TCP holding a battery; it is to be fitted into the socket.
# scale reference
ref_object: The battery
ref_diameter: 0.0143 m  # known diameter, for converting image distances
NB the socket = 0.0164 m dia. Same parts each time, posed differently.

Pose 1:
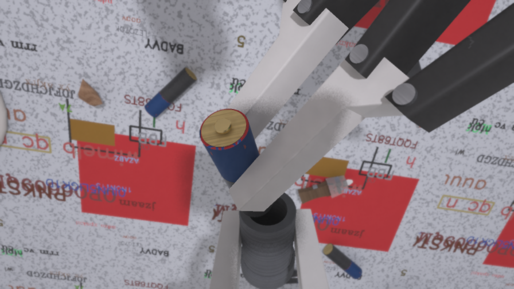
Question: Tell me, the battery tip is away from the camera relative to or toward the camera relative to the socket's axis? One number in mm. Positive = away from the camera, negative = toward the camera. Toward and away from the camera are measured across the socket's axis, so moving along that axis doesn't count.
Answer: 0.8

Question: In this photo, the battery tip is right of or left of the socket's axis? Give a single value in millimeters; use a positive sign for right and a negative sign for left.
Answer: -4.5

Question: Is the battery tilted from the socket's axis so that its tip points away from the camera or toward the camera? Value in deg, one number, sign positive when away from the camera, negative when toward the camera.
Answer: 15.2

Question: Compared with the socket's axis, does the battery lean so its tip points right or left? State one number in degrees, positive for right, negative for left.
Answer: 9.2

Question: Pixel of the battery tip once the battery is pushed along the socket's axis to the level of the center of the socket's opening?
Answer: (256, 207)

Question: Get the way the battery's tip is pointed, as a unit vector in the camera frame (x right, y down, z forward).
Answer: [0.17, 0.55, 0.82]

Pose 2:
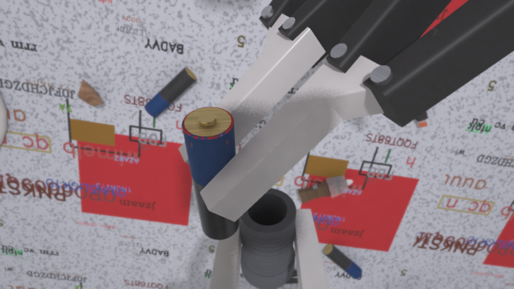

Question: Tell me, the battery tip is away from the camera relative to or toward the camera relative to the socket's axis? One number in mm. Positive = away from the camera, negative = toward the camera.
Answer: -8.2

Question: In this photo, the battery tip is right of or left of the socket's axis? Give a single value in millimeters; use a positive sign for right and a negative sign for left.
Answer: -18.9

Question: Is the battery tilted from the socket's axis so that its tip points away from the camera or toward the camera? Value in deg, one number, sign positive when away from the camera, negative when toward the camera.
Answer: 2.3

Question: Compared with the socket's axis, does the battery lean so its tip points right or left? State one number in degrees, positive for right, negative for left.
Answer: -1.4

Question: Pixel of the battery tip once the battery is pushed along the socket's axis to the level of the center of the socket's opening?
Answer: (221, 230)

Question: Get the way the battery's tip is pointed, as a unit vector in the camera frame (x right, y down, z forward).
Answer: [-0.01, 0.73, 0.68]

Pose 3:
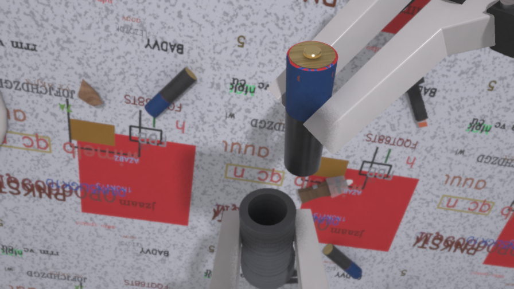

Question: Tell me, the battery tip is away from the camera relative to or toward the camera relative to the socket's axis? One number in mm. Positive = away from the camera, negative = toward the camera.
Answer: 10.0

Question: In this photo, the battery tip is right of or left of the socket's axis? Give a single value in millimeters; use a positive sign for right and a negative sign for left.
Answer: 13.0

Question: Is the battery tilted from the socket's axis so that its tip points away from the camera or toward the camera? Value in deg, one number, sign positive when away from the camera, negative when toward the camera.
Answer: 9.1

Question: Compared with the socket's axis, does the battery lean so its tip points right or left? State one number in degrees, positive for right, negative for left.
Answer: 0.7

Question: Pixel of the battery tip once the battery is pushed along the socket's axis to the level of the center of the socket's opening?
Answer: (299, 192)

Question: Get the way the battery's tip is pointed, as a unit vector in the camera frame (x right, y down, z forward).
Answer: [0.04, 0.65, 0.76]

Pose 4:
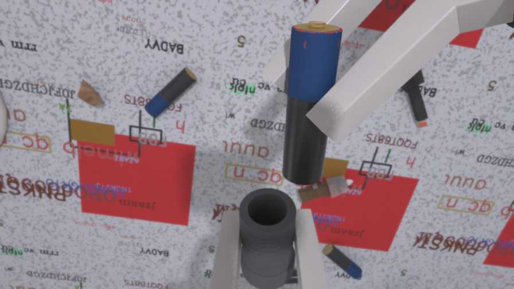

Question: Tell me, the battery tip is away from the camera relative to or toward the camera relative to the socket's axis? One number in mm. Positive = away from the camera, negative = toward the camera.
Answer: -2.0

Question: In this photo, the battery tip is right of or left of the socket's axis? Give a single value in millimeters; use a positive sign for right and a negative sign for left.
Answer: 12.5

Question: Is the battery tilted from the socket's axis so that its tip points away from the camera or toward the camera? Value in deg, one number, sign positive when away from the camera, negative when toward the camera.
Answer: -11.5

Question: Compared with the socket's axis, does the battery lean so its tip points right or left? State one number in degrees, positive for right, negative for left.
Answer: -1.0

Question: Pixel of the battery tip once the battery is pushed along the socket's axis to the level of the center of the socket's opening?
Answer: (298, 214)

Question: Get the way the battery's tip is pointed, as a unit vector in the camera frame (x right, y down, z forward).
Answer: [-0.02, 0.87, 0.49]

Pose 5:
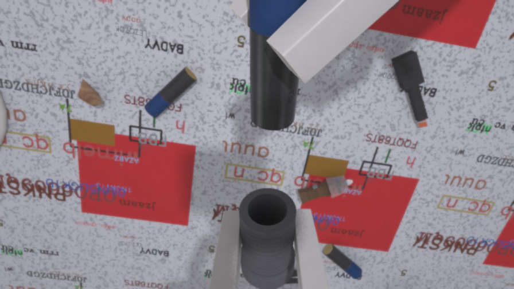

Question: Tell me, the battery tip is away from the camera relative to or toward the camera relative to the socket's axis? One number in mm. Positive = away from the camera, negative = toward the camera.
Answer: 1.1

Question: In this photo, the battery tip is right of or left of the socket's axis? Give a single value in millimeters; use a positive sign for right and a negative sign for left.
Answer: 1.6

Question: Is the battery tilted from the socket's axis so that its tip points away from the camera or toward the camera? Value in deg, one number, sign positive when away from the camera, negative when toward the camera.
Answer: 3.3

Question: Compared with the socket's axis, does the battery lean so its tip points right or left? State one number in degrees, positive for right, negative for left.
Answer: -1.8

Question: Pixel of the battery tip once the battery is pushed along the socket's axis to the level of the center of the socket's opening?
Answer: (271, 206)

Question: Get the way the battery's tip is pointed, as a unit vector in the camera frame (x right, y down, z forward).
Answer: [-0.01, 0.72, 0.70]

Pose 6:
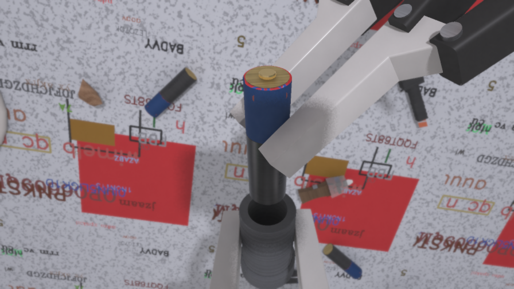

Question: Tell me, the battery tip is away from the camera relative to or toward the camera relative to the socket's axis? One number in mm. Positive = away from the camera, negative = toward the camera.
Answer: 0.0

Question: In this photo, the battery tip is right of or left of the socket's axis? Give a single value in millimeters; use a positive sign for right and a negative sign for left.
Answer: 0.0

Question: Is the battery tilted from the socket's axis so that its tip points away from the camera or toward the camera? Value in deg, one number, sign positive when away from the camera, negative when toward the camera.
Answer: 0.0

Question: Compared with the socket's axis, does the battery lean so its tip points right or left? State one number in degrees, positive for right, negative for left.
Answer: 0.0

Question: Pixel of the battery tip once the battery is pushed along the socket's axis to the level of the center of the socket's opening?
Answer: (267, 208)

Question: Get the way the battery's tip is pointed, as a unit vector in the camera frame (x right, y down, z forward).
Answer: [0.02, 0.76, 0.65]
